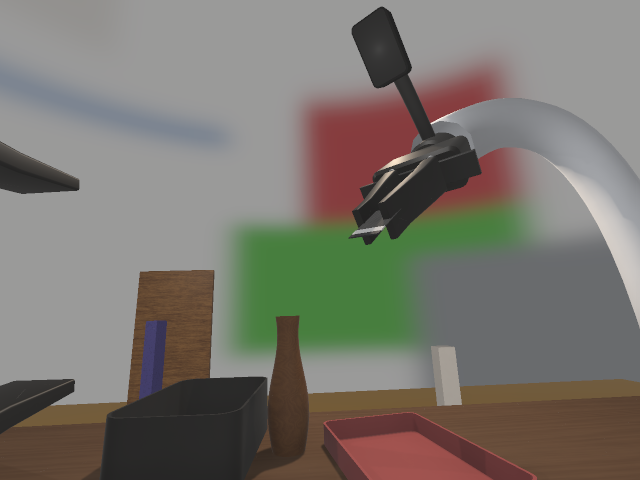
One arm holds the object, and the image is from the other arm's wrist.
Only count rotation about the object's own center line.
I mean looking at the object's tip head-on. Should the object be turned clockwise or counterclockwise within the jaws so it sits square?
counterclockwise
